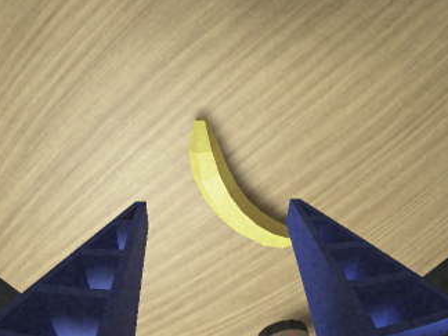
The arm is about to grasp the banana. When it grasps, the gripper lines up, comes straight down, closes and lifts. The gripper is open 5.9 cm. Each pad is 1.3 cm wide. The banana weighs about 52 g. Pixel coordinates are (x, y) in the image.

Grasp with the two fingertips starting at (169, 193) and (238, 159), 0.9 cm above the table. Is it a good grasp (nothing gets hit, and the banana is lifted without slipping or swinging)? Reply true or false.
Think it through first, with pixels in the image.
Way in: clear.
The fingers overlap it by 1.4 cm from their tips.
Width at the pads: 2.5 cm
Once gripped, the pads press on it head-on.
Weight: about 52 g
Center of mass: (239, 203), 3.7 cm horizontally from the middle of where it's gripped
The pads can hold that.
Answer: true
